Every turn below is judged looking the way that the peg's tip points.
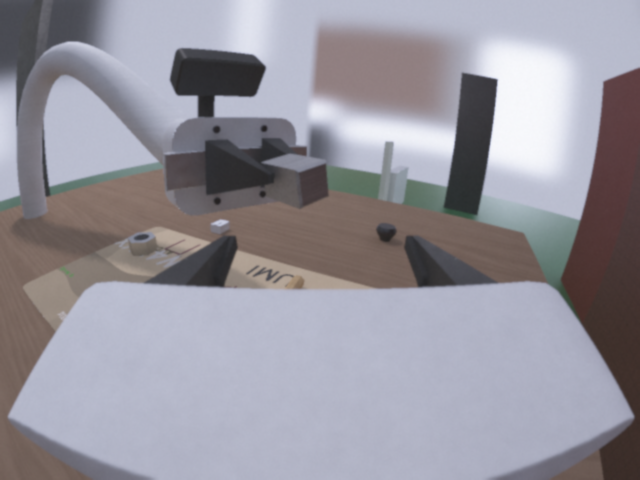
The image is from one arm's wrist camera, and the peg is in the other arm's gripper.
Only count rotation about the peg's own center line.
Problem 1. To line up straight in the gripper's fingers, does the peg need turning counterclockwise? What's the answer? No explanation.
yes
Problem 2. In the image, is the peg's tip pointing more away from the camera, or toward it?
toward
